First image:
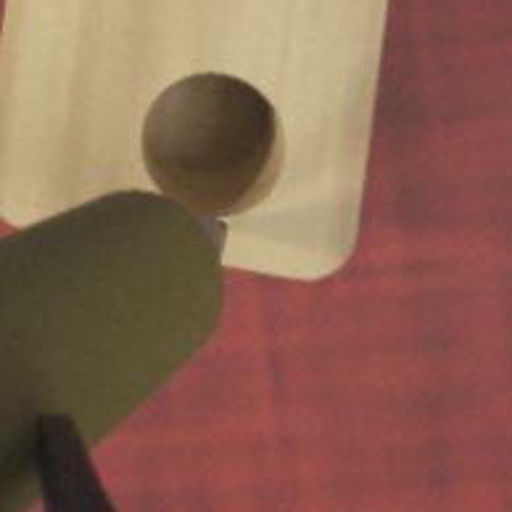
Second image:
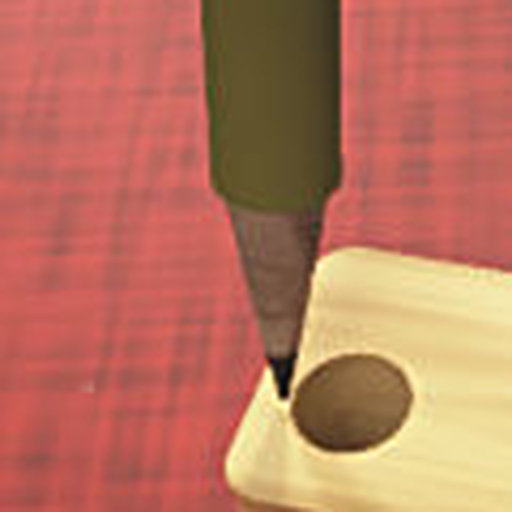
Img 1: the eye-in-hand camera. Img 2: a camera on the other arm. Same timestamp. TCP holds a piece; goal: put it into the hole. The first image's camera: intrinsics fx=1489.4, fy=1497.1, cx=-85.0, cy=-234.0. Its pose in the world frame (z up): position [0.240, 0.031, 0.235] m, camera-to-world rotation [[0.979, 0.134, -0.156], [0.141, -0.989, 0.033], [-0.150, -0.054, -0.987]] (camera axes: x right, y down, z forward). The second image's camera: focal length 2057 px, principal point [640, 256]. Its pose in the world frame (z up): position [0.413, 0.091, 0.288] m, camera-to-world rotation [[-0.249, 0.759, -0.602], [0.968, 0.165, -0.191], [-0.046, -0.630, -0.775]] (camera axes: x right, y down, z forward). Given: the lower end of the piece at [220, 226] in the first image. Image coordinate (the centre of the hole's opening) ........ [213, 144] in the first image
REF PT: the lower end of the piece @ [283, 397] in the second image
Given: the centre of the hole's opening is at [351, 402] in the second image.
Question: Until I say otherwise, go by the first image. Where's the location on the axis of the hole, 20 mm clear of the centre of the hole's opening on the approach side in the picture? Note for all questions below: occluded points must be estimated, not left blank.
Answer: [221, 178]
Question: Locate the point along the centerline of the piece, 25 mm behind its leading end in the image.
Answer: [173, 256]
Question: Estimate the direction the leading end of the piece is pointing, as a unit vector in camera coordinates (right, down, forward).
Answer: [0.40, 0.14, 0.91]
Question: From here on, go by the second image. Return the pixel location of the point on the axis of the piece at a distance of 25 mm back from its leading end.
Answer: [279, 264]
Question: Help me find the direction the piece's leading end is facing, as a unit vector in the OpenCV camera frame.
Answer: [-0.08, 0.80, 0.59]
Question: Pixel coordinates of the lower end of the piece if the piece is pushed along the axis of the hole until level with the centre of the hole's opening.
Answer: [285, 403]
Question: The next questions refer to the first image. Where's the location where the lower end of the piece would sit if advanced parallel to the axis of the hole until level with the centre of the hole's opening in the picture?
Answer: [220, 223]
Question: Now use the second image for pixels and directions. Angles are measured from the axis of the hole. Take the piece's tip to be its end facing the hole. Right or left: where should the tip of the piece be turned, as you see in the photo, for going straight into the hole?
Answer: right
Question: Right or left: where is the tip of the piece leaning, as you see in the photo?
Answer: left
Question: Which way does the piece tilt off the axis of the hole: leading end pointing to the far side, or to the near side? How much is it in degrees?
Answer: near side, 11°
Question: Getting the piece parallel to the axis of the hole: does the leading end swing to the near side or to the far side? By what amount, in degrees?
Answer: far side, 11°
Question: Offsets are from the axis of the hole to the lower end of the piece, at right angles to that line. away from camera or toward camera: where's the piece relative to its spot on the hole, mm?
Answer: away from camera, 3 mm
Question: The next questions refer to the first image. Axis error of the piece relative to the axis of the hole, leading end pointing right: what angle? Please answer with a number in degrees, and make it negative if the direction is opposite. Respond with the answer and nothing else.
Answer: 15
